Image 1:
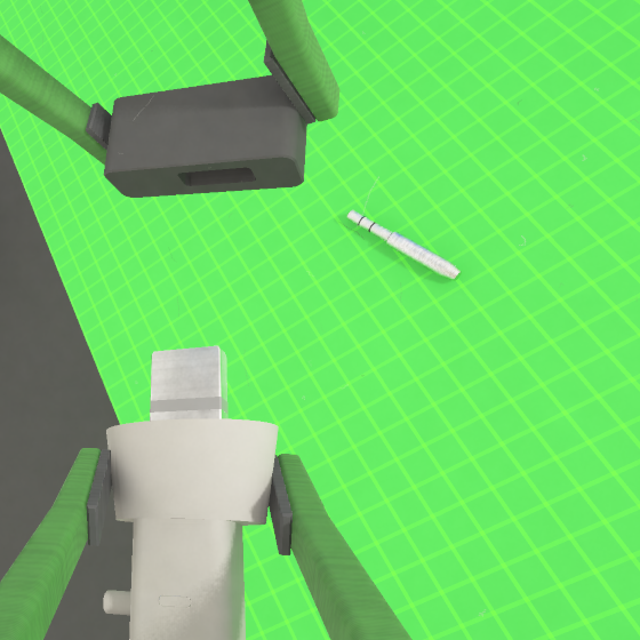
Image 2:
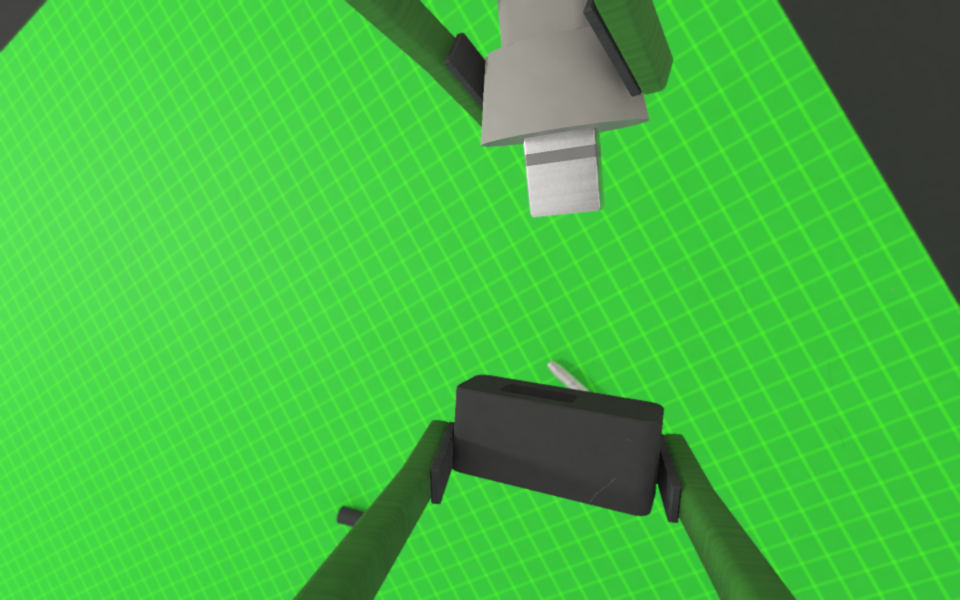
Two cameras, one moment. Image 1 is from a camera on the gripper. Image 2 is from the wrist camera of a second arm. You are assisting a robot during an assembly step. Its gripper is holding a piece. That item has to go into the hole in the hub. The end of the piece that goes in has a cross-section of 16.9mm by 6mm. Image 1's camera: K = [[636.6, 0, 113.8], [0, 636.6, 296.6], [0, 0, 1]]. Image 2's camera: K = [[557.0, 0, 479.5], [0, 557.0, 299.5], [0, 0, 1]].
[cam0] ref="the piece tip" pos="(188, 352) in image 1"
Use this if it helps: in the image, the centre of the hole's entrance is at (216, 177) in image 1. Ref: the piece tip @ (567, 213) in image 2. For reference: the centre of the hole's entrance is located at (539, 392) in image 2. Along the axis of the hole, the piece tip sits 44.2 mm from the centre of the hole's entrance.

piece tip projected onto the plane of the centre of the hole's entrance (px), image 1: (205, 181)
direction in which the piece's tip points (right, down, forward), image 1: [0.05, -0.92, 0.39]
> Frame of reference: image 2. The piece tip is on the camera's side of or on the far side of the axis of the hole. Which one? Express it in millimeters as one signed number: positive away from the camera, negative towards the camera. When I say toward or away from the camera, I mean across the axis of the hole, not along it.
0.8
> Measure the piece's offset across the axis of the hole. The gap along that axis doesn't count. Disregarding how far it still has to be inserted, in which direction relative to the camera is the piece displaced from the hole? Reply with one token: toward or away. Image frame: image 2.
away
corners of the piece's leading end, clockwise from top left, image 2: (531, 217), (539, 215), (603, 209), (598, 210)
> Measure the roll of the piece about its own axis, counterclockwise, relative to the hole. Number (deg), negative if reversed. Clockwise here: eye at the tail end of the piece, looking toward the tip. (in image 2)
-0.4
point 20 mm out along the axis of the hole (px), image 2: (544, 312)
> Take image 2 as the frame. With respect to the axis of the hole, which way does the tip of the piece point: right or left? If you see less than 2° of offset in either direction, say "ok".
right
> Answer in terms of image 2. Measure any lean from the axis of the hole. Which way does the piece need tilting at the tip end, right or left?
Left
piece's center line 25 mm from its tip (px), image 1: (188, 459)
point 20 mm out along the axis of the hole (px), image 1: (209, 253)
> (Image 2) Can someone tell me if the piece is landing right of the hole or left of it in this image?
It's landing right of it.
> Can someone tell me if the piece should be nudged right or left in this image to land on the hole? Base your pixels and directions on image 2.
It should be nudged left.
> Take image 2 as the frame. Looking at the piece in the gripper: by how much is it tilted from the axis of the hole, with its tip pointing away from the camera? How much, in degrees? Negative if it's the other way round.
3.9
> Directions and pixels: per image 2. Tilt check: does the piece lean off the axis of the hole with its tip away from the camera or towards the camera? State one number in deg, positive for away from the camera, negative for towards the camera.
3.9
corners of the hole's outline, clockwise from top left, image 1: (176, 173), (249, 167), (257, 181), (186, 186)
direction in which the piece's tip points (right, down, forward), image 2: [0.11, 0.98, 0.16]
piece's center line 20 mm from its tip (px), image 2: (560, 126)
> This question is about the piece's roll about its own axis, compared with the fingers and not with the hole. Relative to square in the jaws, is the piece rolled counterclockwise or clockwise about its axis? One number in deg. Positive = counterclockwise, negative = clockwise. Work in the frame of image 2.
18.1
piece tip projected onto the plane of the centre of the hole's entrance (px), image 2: (553, 393)
